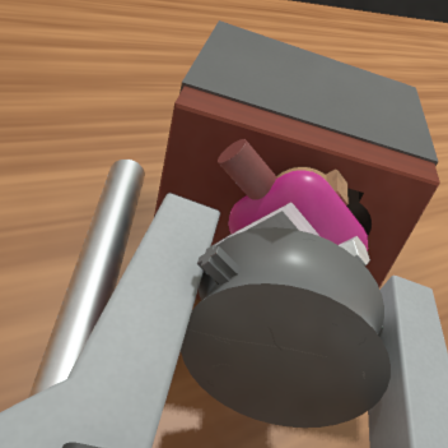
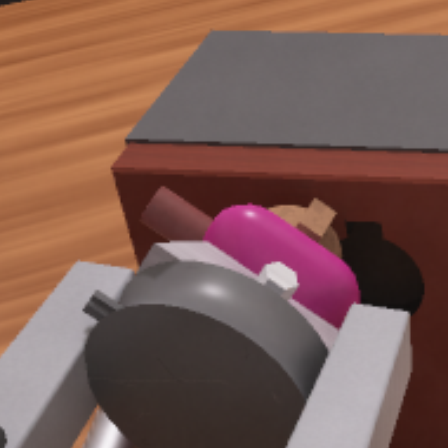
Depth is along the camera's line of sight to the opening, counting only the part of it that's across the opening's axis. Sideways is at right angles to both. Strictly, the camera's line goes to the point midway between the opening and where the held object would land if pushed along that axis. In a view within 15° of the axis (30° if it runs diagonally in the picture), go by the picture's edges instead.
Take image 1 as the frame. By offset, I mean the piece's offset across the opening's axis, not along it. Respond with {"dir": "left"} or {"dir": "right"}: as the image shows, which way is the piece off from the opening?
{"dir": "left"}
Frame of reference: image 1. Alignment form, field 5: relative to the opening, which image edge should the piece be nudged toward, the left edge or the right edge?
Right edge
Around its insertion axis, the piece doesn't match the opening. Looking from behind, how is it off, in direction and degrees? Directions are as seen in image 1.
Clockwise by 38.2°
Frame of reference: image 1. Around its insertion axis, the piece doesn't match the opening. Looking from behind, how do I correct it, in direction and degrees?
Counter-clockwise by 38.2°
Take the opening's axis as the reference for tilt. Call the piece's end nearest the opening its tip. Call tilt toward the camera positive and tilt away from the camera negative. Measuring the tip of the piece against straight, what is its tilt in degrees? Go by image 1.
-2.0°
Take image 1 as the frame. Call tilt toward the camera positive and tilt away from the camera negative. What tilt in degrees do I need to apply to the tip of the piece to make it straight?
+2.0°
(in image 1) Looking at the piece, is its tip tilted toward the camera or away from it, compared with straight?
away
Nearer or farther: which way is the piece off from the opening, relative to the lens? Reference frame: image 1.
Nearer
